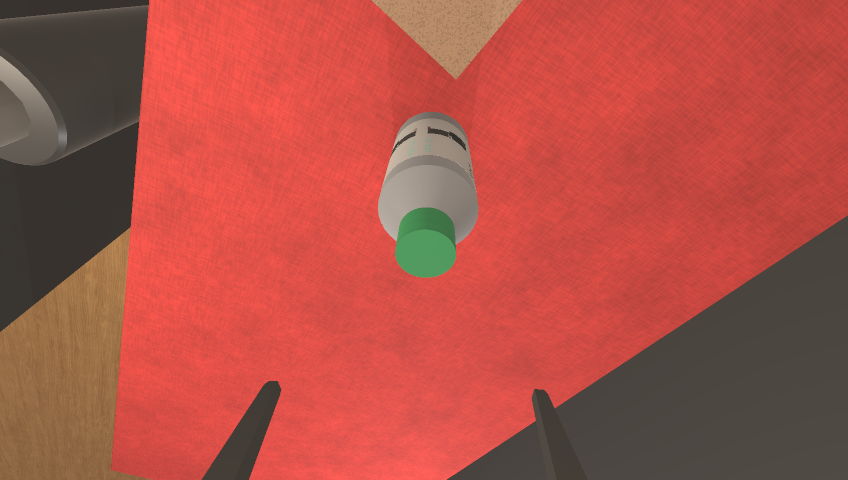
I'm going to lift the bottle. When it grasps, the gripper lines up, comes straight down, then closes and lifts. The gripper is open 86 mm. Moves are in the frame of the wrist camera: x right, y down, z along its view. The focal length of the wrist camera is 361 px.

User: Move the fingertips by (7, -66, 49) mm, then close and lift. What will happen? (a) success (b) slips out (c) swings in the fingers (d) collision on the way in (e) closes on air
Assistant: b

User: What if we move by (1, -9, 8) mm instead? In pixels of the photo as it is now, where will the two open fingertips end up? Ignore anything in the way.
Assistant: (289, 350) and (527, 357)

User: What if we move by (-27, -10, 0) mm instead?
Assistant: (199, 357) and (451, 364)

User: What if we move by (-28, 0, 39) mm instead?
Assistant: (251, 350) and (442, 356)

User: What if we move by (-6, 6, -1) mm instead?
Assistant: (261, 404) and (515, 413)
